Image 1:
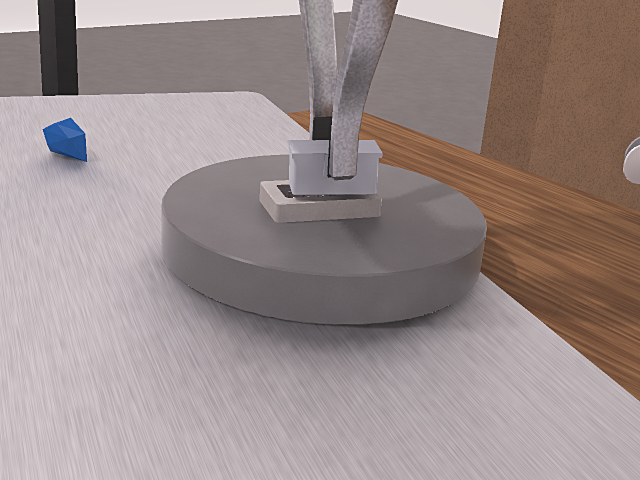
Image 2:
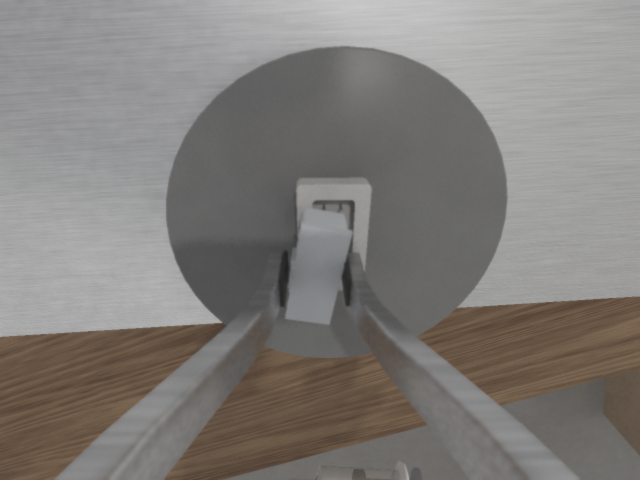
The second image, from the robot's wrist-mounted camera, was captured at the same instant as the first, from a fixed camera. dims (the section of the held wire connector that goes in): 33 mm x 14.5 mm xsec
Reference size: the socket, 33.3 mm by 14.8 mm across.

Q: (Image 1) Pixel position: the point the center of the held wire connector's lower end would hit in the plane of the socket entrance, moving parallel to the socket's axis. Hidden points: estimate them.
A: (331, 194)
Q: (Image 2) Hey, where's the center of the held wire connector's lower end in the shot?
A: (316, 252)
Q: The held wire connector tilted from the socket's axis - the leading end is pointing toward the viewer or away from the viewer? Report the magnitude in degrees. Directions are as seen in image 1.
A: 2 degrees away
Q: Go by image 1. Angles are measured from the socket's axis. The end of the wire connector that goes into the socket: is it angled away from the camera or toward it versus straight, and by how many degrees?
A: Away from the camera, 2°
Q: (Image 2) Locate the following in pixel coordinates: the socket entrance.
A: (332, 242)
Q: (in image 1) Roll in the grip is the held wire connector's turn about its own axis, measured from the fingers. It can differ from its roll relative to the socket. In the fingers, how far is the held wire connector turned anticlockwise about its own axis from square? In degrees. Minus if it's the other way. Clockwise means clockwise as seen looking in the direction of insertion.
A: -10
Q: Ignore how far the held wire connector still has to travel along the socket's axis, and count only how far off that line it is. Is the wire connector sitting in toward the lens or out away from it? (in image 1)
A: in
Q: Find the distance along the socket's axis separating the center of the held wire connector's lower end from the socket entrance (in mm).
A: 2.9
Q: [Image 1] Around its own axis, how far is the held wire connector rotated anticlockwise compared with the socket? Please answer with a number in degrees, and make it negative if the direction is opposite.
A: -10
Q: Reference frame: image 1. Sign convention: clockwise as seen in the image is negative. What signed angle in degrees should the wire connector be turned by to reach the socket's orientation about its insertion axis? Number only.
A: 10
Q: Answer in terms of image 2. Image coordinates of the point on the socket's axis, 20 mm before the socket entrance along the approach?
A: (337, 273)
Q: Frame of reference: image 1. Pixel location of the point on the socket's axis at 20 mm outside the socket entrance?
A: (324, 141)
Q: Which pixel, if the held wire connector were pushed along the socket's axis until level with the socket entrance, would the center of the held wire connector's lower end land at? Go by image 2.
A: (315, 248)
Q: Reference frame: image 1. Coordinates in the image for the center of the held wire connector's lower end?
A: (332, 187)
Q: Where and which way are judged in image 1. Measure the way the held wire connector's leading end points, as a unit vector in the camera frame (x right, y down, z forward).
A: [-0.05, 0.90, 0.43]
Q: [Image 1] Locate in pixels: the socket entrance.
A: (320, 189)
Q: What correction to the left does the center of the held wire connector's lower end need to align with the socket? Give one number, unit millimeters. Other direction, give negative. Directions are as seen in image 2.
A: -6.4
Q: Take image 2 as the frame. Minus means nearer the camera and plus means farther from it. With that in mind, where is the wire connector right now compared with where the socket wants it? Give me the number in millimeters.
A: +1.7 mm
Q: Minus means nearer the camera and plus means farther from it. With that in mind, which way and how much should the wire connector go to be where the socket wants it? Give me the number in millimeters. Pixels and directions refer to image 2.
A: -1.7 mm
